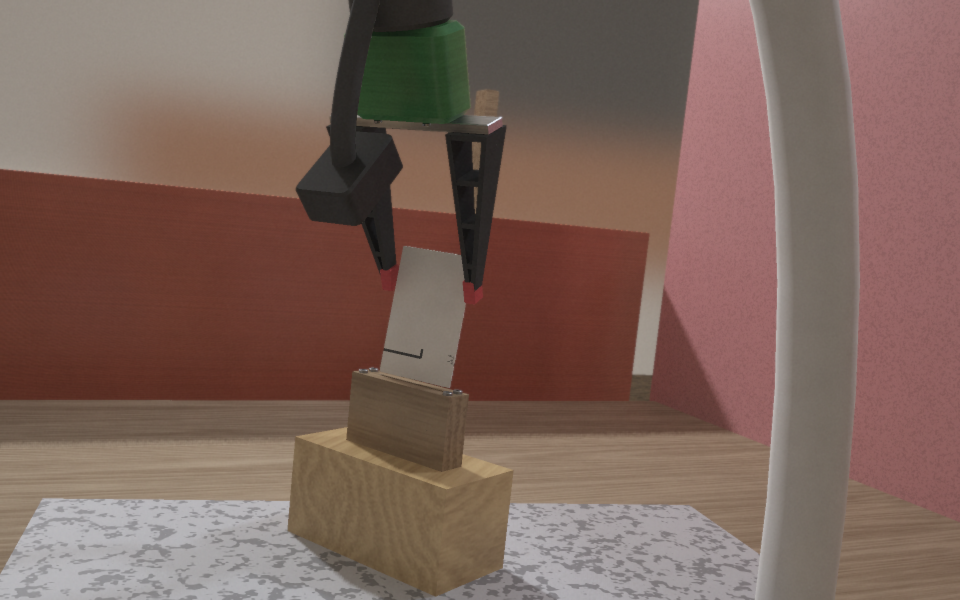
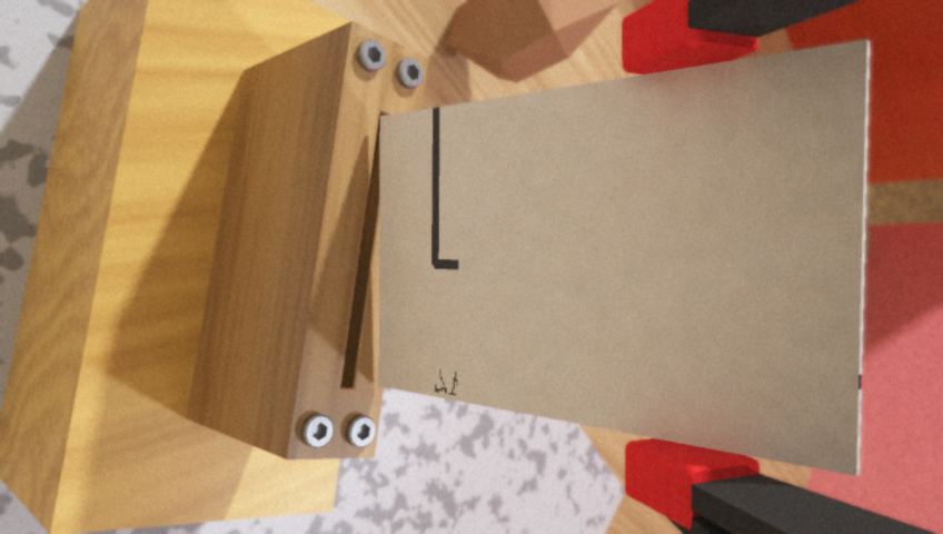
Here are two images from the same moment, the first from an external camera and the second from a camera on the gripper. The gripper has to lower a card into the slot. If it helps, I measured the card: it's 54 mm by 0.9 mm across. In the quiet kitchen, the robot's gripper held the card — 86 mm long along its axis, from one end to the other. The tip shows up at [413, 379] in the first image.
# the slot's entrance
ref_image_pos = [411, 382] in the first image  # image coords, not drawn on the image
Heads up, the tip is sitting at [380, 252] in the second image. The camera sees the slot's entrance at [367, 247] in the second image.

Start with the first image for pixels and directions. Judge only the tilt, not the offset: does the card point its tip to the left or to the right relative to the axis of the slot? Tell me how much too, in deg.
5° left
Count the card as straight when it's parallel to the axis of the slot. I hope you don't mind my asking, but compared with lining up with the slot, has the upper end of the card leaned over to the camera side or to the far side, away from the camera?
Far side
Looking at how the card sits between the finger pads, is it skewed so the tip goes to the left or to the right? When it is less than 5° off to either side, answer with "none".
none
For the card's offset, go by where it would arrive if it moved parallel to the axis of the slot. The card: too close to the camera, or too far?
Too far
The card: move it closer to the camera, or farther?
Closer
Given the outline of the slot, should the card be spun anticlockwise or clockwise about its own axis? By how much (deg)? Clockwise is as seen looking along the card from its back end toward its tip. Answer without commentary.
10° clockwise
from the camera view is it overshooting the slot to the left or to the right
to the right
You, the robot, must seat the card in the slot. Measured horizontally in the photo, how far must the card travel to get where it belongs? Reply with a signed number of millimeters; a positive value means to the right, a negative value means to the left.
-1.6 mm
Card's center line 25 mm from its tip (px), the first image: [421, 342]
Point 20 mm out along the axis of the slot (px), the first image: [414, 352]
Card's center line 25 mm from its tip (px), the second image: [478, 253]
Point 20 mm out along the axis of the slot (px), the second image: [431, 245]
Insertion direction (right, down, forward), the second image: [-0.68, 0.00, 0.73]
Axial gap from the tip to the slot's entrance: 1.9 mm
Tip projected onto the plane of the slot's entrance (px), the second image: [374, 252]
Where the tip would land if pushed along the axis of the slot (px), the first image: [413, 382]
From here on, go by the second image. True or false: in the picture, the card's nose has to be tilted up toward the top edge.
False
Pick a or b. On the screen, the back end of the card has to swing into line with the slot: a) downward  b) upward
b
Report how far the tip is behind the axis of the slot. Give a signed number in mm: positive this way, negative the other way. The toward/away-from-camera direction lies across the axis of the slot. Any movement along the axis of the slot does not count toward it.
1.8
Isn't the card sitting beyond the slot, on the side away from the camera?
Yes
